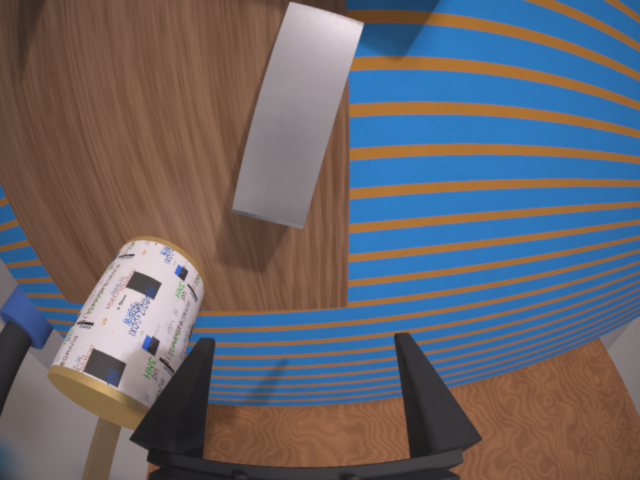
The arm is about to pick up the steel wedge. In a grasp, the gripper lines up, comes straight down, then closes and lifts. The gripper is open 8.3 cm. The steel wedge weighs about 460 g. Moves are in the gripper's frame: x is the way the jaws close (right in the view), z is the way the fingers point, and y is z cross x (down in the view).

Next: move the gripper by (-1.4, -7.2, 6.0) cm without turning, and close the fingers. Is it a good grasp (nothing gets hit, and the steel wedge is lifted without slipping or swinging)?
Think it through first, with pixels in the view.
Open fingertips: (186, 147) and (354, 133)
Their height above the table: 1.1 cm
Way in: clear.
The fingers overlap it by 1.2 cm from their tips.
Width at the pads: 3.7 cm
Once gripped, the pads press on it about 15° from head-on.
Weight: about 460 g
Center of mass: (288, 136), 0.2 cm horizontally from the middle of where it's gripped
The pads can hold that.
Answer: Yes
